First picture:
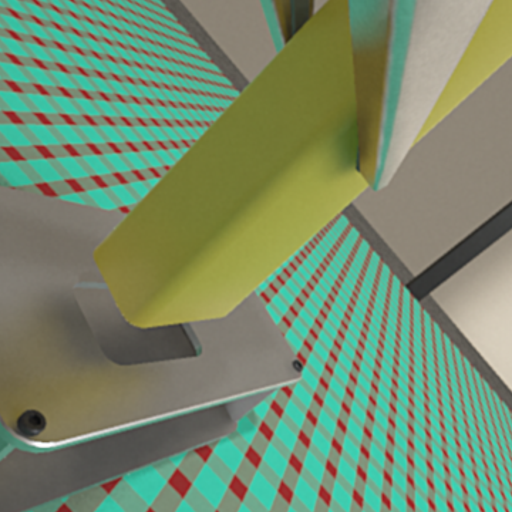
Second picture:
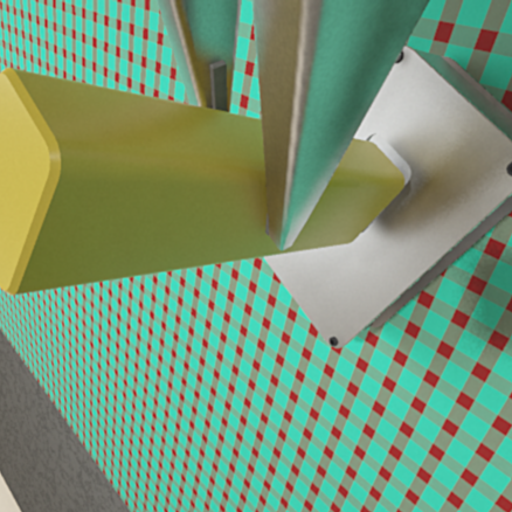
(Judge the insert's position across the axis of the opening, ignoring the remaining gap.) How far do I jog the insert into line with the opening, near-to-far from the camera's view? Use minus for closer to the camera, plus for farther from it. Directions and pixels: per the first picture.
-1.7 mm
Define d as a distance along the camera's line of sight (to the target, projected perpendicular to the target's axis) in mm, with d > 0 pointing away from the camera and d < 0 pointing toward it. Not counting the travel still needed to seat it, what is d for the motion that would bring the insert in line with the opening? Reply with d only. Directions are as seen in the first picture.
-1.7
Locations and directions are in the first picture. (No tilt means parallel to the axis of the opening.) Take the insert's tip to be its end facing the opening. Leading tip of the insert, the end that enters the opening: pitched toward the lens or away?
Away
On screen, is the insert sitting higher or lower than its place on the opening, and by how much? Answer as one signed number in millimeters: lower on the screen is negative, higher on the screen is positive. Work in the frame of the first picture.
+3.8 mm
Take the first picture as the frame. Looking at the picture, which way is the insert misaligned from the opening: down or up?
Up
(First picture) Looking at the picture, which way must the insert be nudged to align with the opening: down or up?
Down
